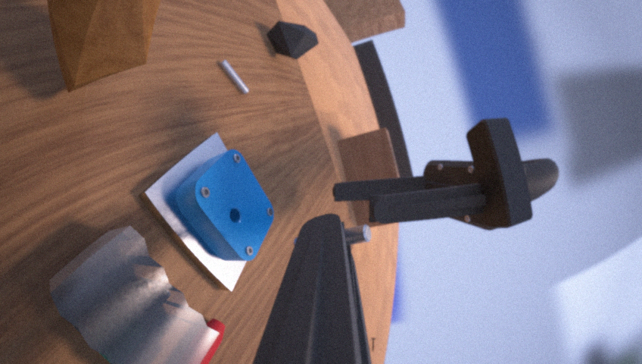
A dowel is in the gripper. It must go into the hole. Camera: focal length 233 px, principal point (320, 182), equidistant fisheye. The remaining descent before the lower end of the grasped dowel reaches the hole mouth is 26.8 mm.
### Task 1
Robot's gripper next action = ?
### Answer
Swing the dowel's tail end 2.1 deg down in the image and 10.0 deg away from the camera, pivoting on its tip. Move the dowel 15 mm up in the image and 4 mm towards the camera. Then guide it straight in.

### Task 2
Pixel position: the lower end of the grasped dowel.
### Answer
(297, 244)

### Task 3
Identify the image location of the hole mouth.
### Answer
(235, 215)

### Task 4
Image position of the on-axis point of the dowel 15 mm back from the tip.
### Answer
(330, 239)

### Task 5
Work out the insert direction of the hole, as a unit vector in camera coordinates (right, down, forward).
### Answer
[-0.91, 0.21, 0.37]

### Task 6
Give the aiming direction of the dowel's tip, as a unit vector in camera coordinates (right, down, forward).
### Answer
[-0.82, 0.26, 0.51]

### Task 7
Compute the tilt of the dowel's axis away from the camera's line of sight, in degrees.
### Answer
50.1 deg

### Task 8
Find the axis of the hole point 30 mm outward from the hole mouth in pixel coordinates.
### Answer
(293, 204)

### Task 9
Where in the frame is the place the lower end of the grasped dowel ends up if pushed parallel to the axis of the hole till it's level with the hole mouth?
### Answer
(246, 248)

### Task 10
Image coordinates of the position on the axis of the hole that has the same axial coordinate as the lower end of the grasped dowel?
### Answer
(286, 205)

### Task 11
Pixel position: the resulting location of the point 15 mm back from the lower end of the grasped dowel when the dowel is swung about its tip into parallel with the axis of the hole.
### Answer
(333, 239)
